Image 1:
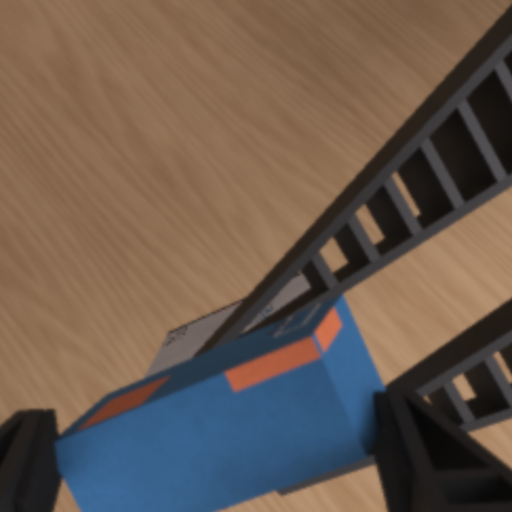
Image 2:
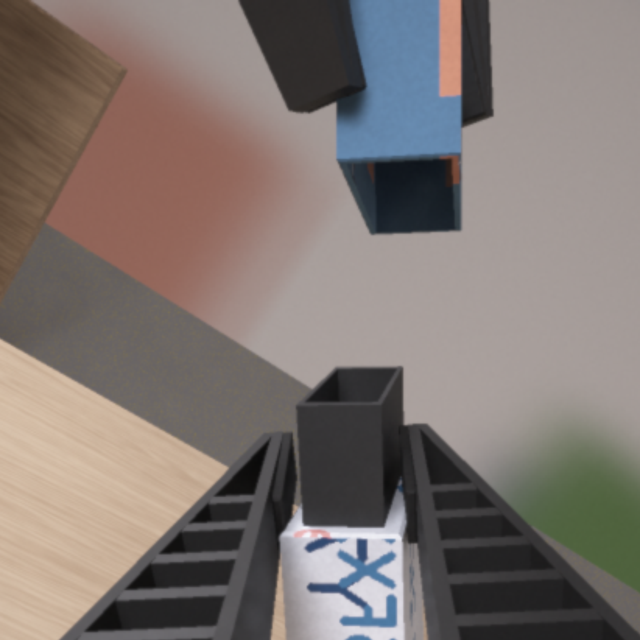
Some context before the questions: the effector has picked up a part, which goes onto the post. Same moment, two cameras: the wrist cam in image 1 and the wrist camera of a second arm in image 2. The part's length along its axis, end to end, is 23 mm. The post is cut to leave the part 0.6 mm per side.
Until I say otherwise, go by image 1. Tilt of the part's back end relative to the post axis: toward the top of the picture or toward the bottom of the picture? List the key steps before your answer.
Leading end at [244, 396]
20 mm back along its center line: [207, 443]
If it were straight, that would be at [241, 428]
The difference has a component of 16.5 px toward the bottom of the picture
At about 7.39 px/mm, that's 16.5 / 7.39 = 2.2 mm
Its back end leans asin(2.2 / 20) = 6° that way, so its leading end points toward the top of the picture
Final answer: down
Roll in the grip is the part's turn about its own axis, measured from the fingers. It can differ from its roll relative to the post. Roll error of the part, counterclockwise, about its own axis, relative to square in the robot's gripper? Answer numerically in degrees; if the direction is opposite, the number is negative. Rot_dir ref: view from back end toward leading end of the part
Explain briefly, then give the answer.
Across its leading end, its midline runs from [219, 345] to [268, 446]
Square in the fingers, that would run from [241, 341] to [247, 449]
So it's rolled about 23° counterclockwise
Final answer: 23
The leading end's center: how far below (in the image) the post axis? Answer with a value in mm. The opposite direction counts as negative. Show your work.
Leading end at [244, 396], post at [252, 420]
Gap along the axis ≈ 29.8 mm
Pushed straight on, it lands at [247, 361]
Its miss has a component of 59.0 px toward the top of the picture
Scale that way ≈ 5.6 px/mm
Offset = 59.0 / 5.6 = 10.5 mm
Final answer: -10.5
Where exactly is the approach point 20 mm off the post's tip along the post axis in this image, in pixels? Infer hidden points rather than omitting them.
[251, 448]
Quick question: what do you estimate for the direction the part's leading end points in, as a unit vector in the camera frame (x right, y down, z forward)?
[0.26, -0.35, 0.90]
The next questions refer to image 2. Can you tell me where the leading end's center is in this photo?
[408, 201]
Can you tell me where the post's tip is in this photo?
[355, 383]
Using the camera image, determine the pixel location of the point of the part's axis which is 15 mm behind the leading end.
[407, 105]
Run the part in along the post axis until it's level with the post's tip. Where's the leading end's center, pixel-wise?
[410, 386]
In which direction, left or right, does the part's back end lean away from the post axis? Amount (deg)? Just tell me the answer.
1° right
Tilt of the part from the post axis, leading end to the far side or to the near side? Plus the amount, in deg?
15° to the near side
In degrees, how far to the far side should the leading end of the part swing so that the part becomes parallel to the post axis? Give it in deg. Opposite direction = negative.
15
